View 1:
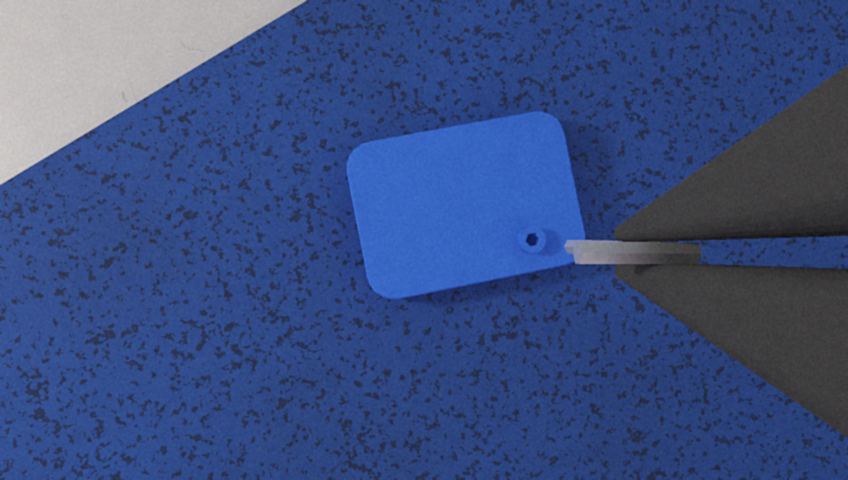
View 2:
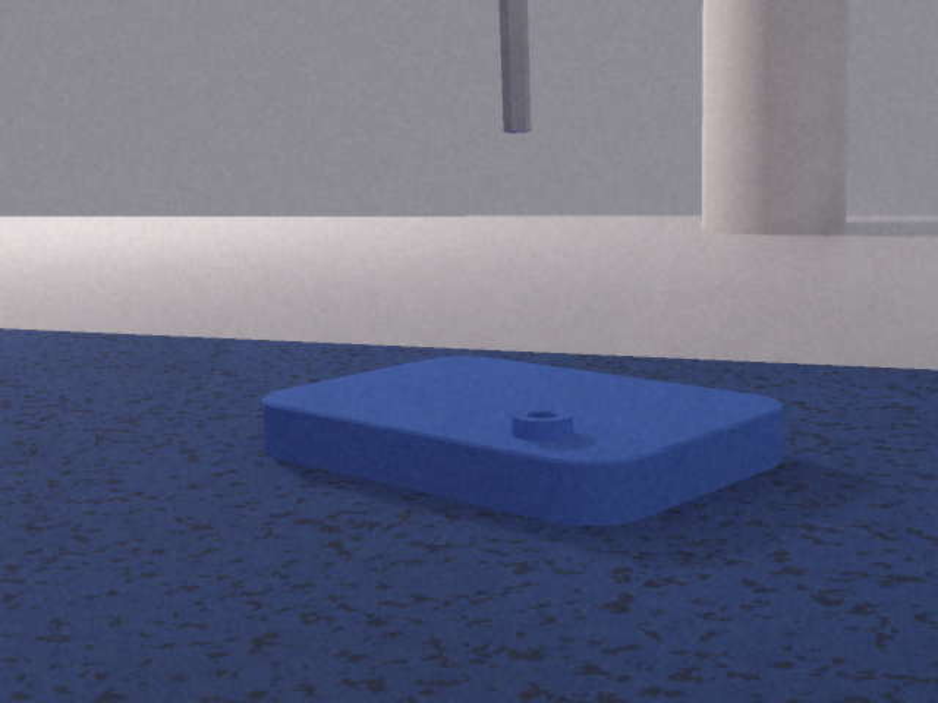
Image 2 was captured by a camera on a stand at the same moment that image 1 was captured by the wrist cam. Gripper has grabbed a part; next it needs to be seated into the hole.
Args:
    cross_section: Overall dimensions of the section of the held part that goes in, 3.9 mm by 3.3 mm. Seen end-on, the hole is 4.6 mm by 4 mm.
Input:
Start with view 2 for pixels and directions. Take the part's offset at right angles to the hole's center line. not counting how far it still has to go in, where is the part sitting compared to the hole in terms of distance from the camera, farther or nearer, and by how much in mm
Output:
nearer, 1.0 mm
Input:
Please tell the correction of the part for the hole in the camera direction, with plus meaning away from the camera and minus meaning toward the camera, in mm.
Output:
+1.0 mm
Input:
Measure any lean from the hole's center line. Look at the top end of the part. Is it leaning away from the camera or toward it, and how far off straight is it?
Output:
Toward the camera, 2.5 degrees
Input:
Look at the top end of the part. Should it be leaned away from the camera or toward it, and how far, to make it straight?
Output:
Away from the camera, 2.5 degrees
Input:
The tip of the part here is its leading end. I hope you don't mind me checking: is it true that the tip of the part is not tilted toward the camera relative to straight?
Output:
Yes
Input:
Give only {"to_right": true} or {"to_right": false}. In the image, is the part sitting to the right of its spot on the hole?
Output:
{"to_right": false}
